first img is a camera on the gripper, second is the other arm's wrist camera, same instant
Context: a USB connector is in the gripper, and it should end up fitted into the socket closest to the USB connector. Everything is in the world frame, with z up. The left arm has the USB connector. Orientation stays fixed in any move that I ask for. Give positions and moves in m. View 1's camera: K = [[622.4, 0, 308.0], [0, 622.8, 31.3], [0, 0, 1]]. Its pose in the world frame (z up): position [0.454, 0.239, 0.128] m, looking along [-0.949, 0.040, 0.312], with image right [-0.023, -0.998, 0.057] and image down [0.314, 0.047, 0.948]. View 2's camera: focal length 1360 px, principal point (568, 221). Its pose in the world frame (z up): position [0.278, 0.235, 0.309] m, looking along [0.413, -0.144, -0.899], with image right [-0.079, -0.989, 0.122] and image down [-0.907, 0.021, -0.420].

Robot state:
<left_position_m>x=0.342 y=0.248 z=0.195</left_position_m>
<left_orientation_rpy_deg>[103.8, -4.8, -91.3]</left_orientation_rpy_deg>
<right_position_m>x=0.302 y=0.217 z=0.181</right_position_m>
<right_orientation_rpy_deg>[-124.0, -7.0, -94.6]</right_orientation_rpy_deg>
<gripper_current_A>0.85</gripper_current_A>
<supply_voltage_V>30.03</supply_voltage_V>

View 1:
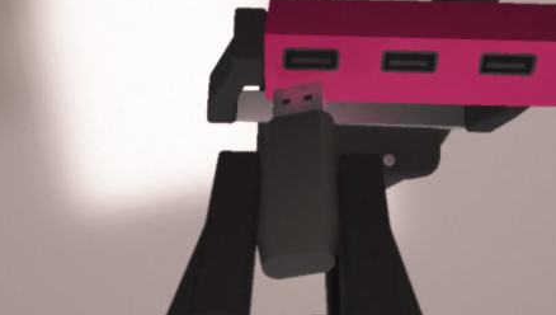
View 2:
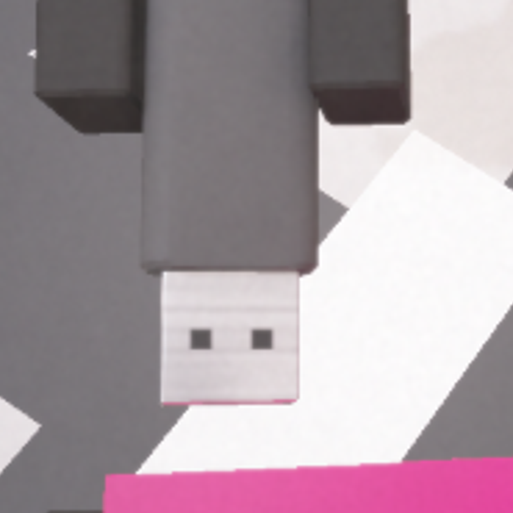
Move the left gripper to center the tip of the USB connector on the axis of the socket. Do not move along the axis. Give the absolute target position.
x=0.343 y=0.245 z=0.190
